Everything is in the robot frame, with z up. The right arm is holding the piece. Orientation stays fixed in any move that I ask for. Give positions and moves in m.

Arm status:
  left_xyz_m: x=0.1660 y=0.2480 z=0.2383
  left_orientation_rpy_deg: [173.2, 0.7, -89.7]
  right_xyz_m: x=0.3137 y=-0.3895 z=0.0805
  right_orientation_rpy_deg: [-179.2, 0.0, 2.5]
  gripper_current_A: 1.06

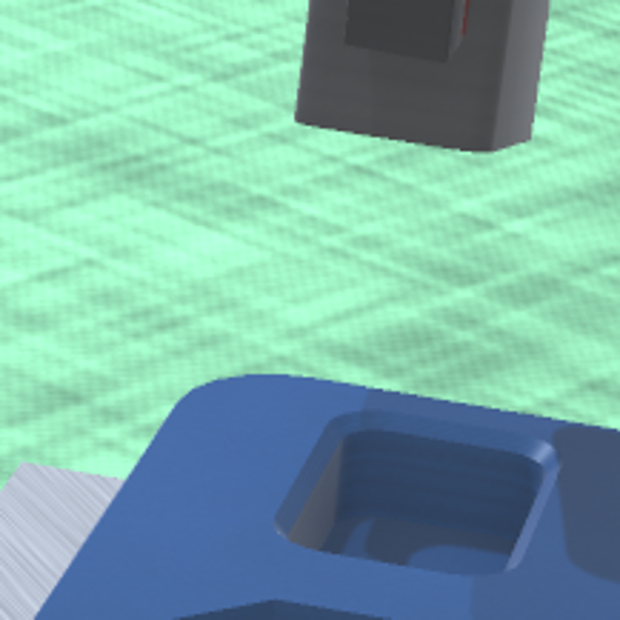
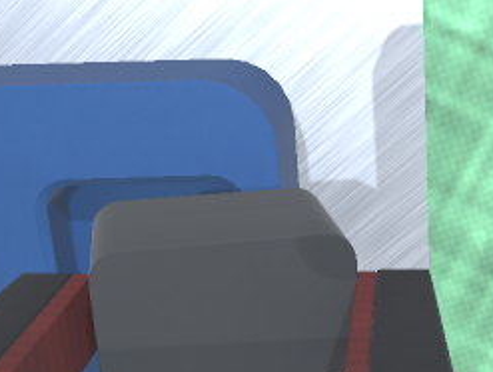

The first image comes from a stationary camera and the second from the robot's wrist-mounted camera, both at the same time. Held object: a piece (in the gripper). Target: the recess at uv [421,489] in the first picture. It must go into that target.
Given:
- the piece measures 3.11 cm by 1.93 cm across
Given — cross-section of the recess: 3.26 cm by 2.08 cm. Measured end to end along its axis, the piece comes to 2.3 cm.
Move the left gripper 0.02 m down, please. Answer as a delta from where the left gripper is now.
x=0.0000 y=0.0000 z=-0.0200
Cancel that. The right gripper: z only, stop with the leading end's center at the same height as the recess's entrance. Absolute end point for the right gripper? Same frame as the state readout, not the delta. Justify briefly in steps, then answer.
Now at x=0.3137 y=-0.3895 z=0.0805
Move by x=0.0000 y=0.0000 z=-0.0297
x: 0.3137 + 0.0000 = 0.3137
y: -0.3895 + 0.0000 = -0.3895
z: 0.0805 - 0.0297 = 0.0508
=> x=0.3137 y=-0.3895 z=0.0508
